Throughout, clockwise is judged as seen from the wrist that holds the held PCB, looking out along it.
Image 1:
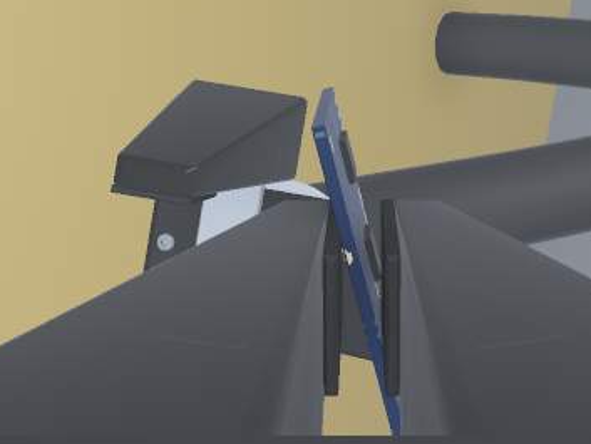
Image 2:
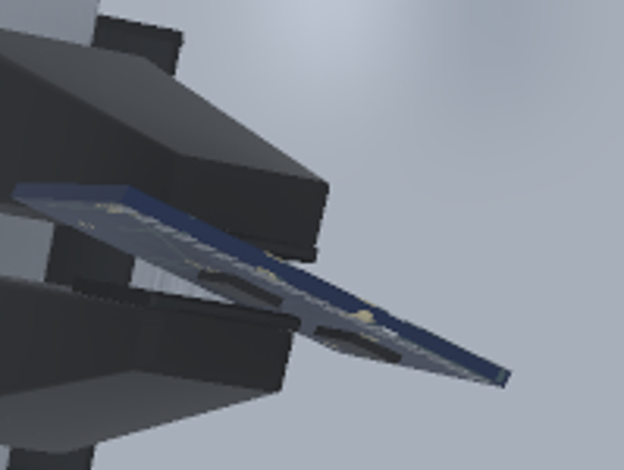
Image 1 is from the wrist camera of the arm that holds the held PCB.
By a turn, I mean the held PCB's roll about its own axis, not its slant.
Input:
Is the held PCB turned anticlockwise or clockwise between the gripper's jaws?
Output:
anticlockwise

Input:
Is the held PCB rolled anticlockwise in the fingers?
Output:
yes
